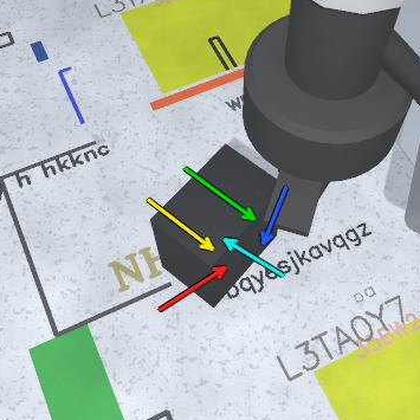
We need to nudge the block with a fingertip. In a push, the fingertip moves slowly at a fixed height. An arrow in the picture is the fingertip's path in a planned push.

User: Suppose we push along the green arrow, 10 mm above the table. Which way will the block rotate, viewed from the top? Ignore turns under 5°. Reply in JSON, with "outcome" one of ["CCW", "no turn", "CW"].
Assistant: {"outcome": "CW"}
